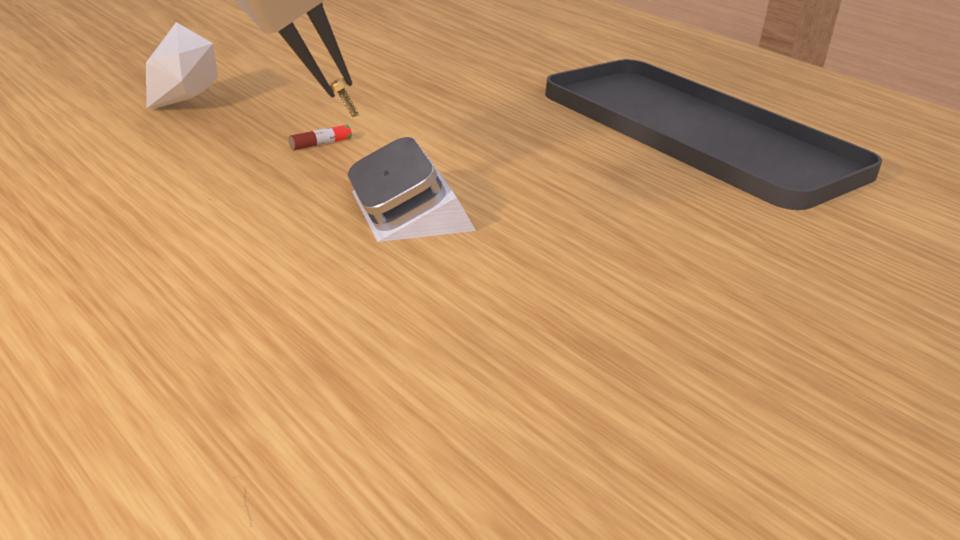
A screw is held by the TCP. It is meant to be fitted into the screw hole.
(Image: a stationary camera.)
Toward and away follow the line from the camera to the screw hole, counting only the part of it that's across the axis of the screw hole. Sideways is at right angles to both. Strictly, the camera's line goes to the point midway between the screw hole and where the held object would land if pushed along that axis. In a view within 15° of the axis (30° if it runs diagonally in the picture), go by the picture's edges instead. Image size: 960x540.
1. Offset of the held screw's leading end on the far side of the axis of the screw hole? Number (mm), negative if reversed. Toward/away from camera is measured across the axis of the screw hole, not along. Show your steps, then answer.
Leading end at x=355, y=116, screw hole at x=386, y=173
Gap along the axis ≈ 39.0 mm
Pushed straight in, it lands at x=385, y=169
Its miss has a component of 3.7 px to the far side
Scale that way ≈ 0.82 px/mm
Offset = 3.7 / 0.82 = 4.5 mm
Answer: +4.5
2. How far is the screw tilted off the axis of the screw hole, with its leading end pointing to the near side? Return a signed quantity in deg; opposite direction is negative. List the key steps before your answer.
If it were straight, the screw would be seen about 65° from end-on
It's seen about 74° from end-on
Its rear end leans 74 - 65 = 9° to the far side, so its leading end points to the near side
Answer: +9
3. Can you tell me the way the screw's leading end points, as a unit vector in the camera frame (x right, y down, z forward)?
[0.43, 0.77, 0.48]
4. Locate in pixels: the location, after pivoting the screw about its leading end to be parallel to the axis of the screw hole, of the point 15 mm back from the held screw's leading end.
x=343, y=94
